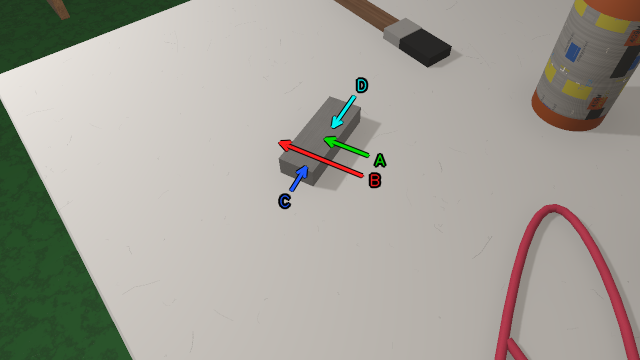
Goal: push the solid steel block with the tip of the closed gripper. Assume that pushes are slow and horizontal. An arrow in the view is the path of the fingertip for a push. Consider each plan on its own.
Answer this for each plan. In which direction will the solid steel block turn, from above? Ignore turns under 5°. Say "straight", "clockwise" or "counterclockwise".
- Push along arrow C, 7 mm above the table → straight
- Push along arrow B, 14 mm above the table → clockwise
